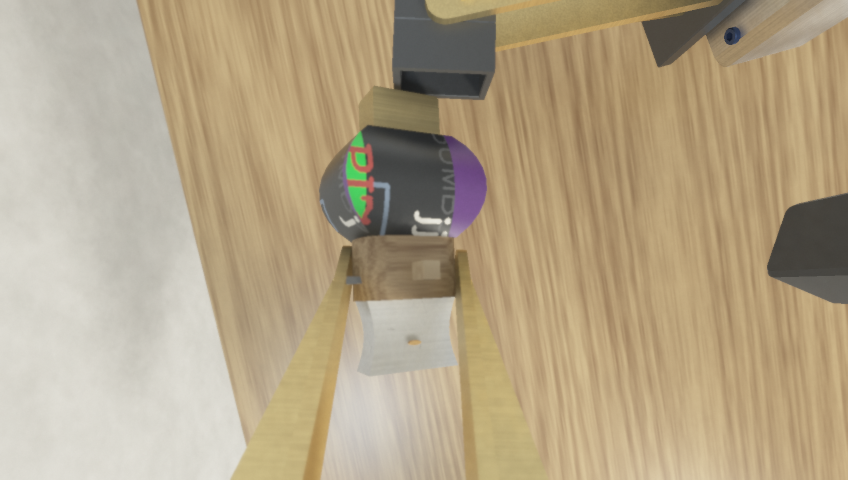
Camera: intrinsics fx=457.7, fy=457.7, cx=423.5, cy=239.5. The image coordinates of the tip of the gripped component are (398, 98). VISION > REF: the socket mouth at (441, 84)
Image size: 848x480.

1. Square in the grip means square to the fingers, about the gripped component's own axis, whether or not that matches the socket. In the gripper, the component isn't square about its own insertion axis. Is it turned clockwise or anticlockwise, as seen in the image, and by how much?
clockwise, 25.5°

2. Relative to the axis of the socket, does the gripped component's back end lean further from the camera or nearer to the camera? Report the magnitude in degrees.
0.5 deg nearer

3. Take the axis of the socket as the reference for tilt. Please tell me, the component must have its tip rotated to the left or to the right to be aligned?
To the right.

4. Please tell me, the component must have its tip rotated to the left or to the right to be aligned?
To the right.

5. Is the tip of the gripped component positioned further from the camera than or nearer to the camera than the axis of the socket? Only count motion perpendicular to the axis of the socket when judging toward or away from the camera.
Further

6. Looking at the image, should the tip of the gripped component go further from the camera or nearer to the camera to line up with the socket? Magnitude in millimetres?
4.3 mm nearer

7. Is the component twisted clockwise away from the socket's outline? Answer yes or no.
Yes

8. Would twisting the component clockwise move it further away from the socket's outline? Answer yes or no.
Yes

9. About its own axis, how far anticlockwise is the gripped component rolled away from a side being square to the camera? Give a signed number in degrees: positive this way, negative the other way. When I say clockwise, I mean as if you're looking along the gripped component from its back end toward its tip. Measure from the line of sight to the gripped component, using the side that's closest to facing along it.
-24.8

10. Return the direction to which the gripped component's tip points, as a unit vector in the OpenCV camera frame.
[-0.04, -0.99, 0.11]

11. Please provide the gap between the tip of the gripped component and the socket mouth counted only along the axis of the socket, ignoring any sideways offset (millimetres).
2.3

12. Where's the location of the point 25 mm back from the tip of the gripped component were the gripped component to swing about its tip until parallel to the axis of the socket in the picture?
(394, 193)

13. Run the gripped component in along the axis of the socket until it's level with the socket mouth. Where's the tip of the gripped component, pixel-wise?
(398, 90)

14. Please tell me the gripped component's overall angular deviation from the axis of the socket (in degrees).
4.3
